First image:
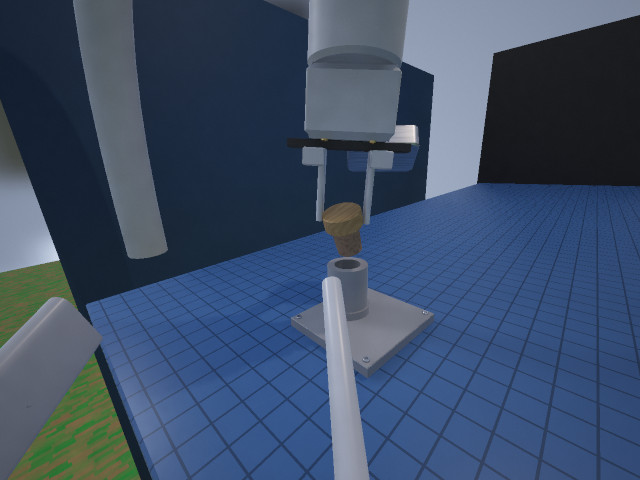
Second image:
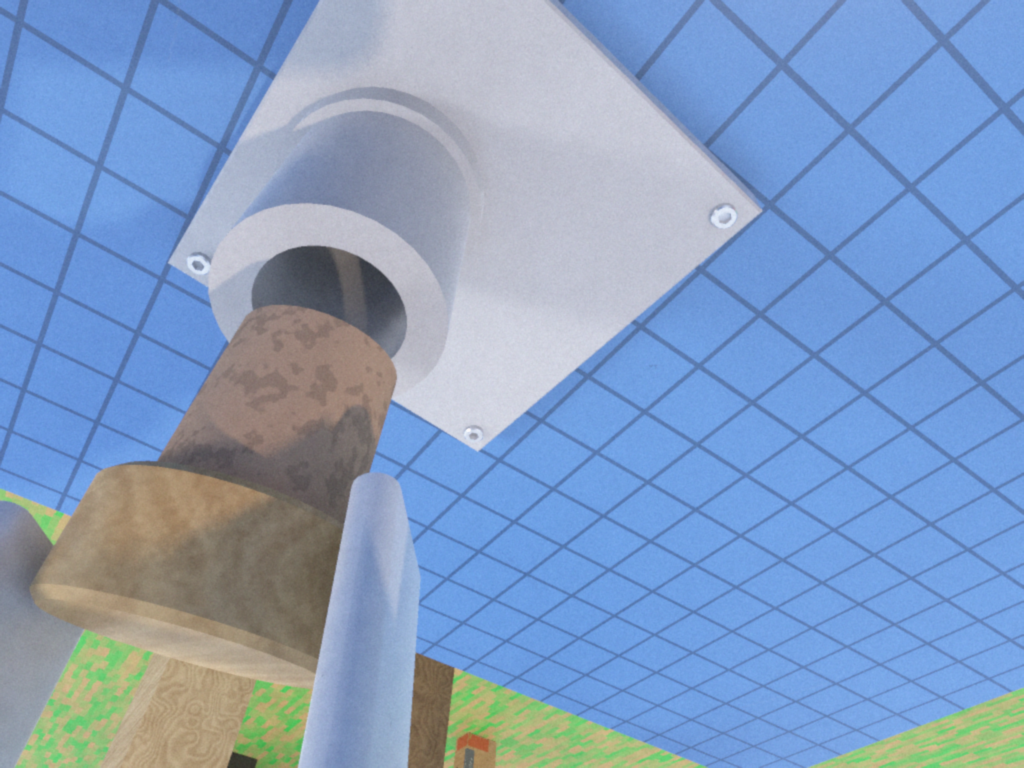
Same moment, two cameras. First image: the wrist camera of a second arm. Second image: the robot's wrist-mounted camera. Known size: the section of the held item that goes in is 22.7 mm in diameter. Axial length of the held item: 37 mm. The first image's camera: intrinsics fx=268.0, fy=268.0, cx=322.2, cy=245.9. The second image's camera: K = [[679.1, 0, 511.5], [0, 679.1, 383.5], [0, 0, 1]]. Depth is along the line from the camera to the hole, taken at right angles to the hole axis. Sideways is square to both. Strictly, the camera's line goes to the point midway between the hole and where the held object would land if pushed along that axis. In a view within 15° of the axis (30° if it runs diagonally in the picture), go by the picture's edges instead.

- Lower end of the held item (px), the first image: (349, 249)
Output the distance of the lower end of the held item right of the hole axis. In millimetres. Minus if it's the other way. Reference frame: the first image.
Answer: 2.4
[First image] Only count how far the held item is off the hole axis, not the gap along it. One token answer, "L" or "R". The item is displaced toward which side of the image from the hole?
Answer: R
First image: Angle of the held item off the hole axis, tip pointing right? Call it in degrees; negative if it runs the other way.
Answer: 10.3
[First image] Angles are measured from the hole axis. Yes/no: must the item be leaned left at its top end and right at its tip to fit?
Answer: no
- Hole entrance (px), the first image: (347, 264)
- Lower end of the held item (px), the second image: (319, 357)
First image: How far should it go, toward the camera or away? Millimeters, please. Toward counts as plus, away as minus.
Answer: +1.9 mm
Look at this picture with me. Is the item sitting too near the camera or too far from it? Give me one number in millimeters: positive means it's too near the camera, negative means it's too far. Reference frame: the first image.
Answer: -1.9 mm
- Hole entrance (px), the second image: (329, 315)
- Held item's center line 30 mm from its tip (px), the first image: (342, 219)
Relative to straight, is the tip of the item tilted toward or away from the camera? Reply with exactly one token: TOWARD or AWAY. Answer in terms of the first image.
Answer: AWAY
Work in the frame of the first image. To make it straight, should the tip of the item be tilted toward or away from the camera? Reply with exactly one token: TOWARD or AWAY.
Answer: TOWARD
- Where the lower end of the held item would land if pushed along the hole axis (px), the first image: (350, 263)
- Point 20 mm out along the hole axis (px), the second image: (290, 403)
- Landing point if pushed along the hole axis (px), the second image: (342, 304)
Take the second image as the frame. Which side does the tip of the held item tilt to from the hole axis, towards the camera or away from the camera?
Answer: Towards
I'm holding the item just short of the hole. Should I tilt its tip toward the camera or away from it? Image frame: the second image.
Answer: Away from the camera.
